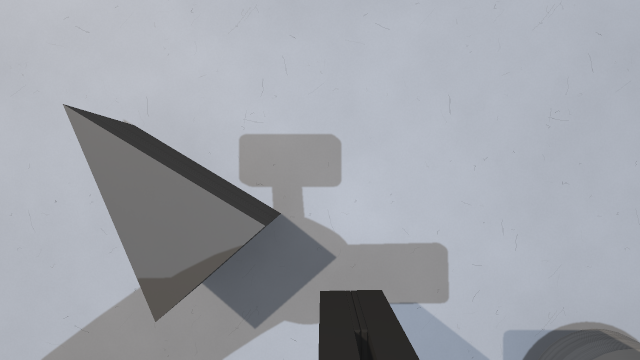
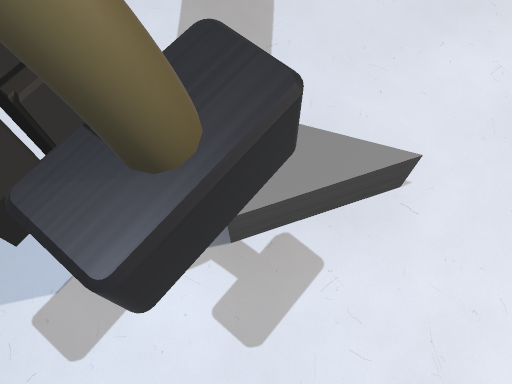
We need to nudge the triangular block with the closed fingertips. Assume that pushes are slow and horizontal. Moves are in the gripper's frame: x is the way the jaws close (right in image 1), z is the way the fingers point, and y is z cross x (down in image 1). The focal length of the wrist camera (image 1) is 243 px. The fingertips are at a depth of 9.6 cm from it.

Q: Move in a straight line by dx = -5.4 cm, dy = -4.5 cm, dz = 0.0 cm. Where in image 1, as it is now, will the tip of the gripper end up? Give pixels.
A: (213, 209)

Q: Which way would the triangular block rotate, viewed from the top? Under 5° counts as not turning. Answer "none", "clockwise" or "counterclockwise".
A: counterclockwise
